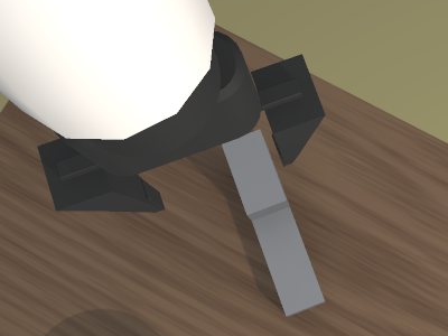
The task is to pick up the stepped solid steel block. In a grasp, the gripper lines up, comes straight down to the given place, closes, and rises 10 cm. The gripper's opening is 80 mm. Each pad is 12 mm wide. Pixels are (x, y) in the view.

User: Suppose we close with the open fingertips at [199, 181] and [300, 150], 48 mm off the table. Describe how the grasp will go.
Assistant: The fingers miss it, and close on air.
